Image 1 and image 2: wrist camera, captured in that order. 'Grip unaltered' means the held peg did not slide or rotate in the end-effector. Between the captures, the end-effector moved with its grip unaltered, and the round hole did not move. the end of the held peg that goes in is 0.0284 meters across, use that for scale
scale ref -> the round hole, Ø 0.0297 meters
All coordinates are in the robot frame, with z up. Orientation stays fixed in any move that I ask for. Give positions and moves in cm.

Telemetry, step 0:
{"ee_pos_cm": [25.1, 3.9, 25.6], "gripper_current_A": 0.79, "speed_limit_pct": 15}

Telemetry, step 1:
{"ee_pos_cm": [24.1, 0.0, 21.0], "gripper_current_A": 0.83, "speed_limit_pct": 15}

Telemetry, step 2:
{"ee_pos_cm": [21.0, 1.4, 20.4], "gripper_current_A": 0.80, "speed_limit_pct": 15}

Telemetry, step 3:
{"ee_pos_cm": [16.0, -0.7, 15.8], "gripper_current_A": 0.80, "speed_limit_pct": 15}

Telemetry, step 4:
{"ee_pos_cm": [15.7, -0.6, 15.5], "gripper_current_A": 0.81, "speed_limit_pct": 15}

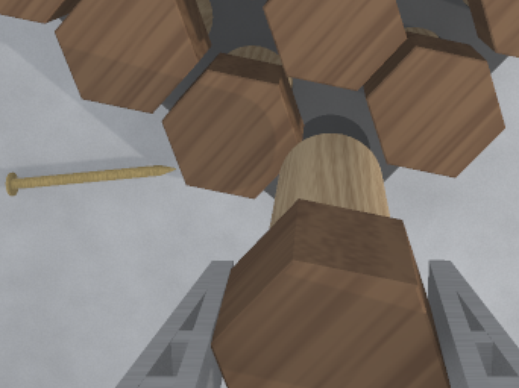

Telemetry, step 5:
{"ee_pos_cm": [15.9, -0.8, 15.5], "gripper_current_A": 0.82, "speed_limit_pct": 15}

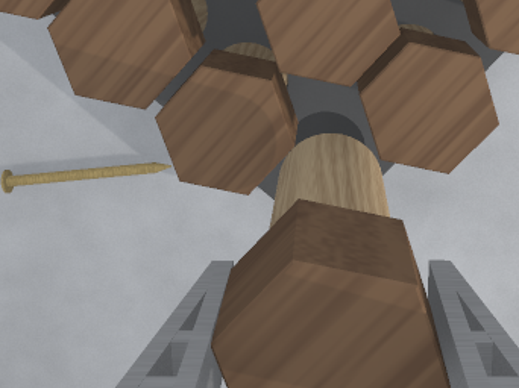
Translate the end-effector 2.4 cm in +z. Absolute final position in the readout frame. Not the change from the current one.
[15.9, -0.8, 17.9]
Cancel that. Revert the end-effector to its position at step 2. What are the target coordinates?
[21.0, 1.4, 20.4]
